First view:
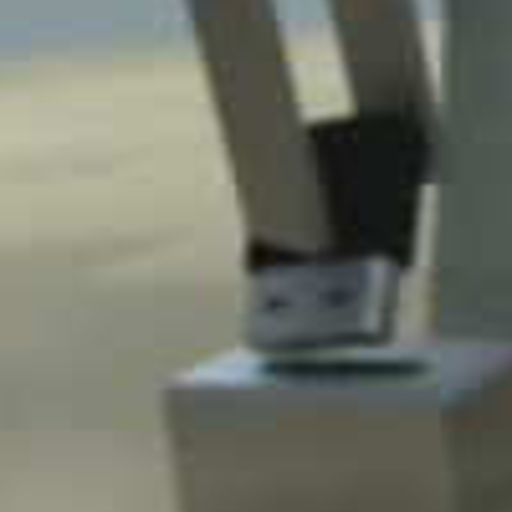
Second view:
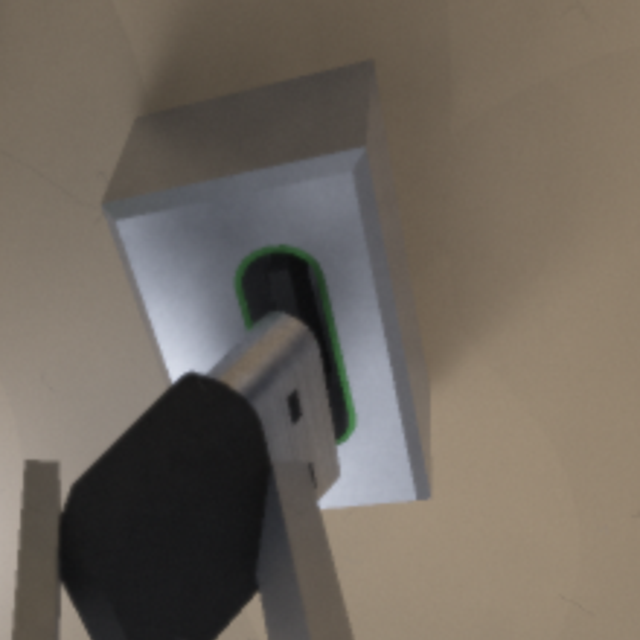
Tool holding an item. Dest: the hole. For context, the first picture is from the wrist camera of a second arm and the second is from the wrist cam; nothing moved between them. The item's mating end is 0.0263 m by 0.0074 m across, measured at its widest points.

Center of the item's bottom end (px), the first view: [316, 344]
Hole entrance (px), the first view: [342, 367]
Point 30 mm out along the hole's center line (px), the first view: [317, 165]
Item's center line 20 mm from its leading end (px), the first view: [333, 216]
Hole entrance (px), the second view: [297, 354]
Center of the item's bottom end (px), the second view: [304, 400]
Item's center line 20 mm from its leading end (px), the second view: [189, 522]
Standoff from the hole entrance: 3 mm
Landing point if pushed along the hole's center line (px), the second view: [306, 381]
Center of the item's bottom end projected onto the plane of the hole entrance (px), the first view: [319, 366]
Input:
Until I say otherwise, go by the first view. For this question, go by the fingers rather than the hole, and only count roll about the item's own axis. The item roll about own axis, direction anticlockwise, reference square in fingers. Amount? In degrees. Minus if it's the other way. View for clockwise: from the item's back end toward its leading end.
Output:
22.4
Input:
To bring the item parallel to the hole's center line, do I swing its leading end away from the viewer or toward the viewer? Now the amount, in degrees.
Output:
31.0° away
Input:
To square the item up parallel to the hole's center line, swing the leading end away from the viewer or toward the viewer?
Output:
Away
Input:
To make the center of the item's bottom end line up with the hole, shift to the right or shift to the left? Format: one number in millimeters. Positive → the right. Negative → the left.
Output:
3
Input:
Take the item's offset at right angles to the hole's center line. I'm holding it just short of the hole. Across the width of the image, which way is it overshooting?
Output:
To the left.
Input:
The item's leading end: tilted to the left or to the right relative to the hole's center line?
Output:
Left
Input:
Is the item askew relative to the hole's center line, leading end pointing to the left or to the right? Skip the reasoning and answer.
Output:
Left
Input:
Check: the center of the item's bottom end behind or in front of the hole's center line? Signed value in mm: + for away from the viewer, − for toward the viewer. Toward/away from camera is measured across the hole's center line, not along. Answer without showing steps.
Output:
2
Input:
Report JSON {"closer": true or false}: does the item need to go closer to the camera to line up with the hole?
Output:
{"closer": true}
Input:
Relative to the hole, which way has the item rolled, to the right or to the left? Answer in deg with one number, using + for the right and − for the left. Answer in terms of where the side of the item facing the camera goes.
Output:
-6.3
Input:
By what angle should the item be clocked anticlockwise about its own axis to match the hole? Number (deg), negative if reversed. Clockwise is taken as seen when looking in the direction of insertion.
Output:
6.3
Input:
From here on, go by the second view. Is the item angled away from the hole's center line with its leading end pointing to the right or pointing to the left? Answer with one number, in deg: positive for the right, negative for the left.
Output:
30.7
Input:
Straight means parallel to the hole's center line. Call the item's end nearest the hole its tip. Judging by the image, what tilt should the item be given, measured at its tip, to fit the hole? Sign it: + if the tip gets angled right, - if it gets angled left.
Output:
-30.7°
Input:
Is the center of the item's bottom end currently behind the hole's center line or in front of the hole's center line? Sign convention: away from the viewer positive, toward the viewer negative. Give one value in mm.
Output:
4
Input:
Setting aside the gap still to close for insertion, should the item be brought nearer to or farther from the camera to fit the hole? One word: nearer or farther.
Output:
nearer
